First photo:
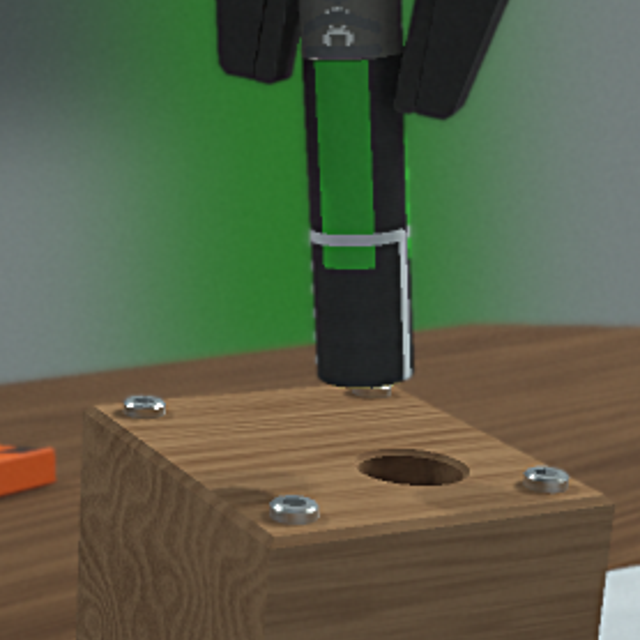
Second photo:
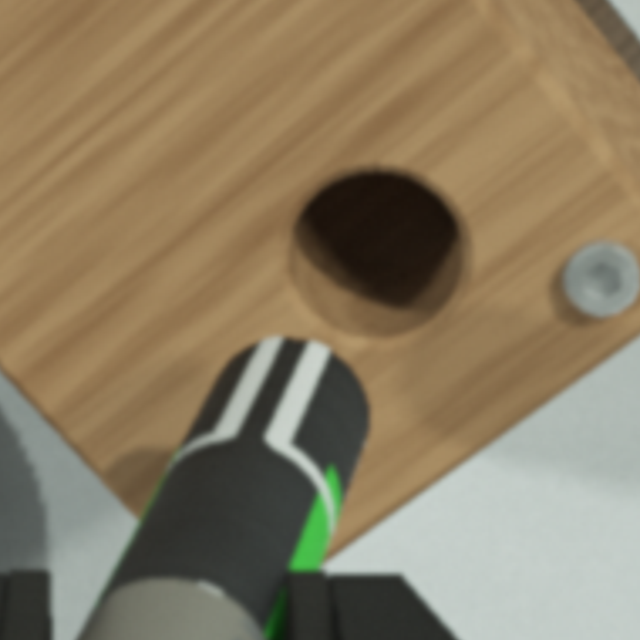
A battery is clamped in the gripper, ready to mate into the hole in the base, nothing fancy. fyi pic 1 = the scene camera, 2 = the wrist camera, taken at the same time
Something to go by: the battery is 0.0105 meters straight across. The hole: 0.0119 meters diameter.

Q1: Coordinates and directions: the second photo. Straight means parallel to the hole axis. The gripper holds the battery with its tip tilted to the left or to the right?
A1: The tip is tilted to the right.
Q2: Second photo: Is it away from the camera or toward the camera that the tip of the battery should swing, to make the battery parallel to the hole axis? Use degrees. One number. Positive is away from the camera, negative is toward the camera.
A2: 2
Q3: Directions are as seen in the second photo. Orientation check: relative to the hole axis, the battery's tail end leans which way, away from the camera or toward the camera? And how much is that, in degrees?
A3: Away, 2°
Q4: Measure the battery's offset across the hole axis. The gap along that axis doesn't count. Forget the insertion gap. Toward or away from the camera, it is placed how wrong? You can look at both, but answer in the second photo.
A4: Too far away from the camera
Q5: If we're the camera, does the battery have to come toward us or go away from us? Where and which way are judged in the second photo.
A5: toward us
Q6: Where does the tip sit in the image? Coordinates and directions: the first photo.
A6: [365, 376]
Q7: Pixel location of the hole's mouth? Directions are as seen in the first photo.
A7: [411, 466]
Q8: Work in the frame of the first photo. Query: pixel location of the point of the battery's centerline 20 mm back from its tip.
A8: [358, 191]
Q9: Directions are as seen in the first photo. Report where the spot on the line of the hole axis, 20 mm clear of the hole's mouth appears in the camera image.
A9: [426, 291]
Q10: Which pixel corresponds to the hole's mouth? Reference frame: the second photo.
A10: [375, 259]
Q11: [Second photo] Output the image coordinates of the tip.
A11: [290, 411]
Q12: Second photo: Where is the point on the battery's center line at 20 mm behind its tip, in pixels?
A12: [228, 548]
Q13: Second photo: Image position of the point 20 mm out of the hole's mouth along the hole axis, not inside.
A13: [364, 364]
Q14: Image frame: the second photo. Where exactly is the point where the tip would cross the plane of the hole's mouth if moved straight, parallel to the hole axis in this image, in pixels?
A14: [301, 348]
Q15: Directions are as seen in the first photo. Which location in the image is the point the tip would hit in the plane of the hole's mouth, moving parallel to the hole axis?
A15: [357, 478]
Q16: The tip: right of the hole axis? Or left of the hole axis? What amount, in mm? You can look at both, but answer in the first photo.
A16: Left, 5.8 mm
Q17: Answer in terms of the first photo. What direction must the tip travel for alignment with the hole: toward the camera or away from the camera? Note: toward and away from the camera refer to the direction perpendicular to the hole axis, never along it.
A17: Away
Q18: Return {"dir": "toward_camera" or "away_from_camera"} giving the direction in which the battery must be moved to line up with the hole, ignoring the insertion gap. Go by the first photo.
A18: {"dir": "away_from_camera"}
